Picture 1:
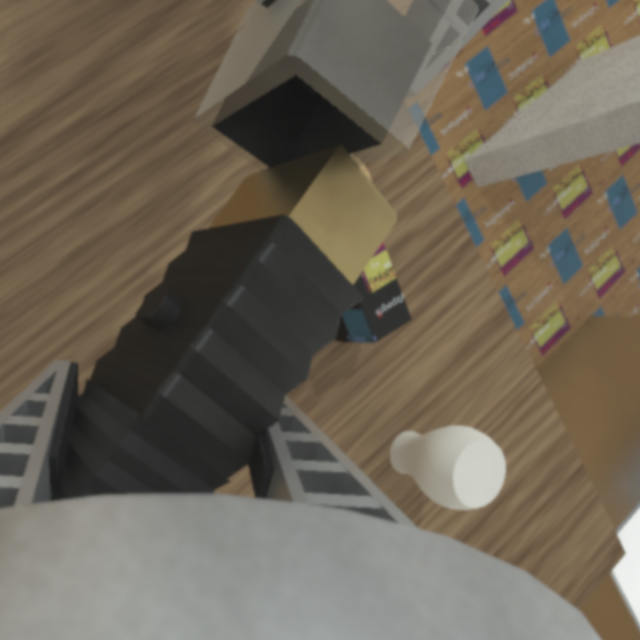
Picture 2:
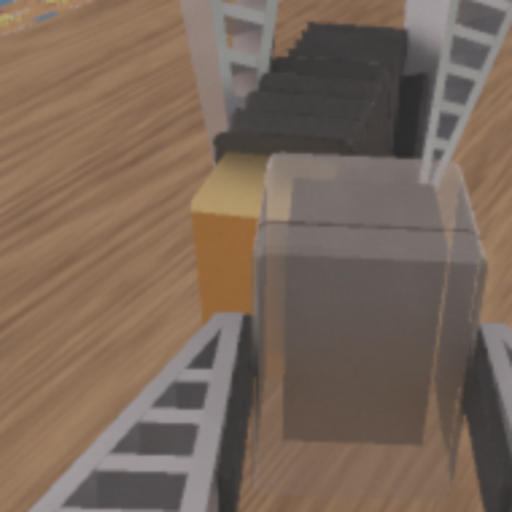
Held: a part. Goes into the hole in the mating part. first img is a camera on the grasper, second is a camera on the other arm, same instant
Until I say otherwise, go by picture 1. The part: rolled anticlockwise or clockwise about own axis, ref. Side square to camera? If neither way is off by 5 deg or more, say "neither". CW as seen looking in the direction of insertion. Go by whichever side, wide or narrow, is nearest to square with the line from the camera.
clockwise
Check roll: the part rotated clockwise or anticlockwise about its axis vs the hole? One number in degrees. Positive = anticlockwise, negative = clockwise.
-2.5
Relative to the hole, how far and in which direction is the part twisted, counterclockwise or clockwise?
It's twisted 2.5° clockwise.
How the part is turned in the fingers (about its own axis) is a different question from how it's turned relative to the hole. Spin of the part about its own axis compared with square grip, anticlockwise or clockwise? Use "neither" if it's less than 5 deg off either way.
clockwise
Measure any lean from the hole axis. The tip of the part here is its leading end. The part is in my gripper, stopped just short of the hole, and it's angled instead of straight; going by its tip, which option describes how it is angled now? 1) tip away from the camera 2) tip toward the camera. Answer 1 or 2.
1
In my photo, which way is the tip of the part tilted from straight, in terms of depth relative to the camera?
Away from the camera
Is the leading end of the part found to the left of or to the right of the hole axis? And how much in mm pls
right, 9.6 mm
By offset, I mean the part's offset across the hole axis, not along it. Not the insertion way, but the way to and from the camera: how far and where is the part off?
11.2 mm too far from the camera
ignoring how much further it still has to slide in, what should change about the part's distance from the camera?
make it closer
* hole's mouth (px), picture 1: (287, 134)
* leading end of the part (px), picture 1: (317, 192)
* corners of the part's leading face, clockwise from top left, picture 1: (251, 173), (341, 144), (396, 213), (300, 227)
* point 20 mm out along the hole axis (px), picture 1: (235, 238)
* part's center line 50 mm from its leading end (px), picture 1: (166, 403)
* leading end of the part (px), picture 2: (256, 301)
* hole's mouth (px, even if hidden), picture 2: (357, 277)
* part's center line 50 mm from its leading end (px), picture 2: (330, 151)
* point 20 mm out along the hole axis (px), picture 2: (354, 210)
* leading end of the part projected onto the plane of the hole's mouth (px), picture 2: (255, 309)
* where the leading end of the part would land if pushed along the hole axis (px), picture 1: (322, 181)
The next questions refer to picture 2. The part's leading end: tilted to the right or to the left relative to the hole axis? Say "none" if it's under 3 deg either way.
left
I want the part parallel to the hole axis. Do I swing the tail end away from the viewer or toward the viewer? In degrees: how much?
away, 2.8 deg
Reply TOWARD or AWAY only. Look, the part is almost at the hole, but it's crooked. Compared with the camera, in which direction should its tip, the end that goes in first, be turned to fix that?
TOWARD
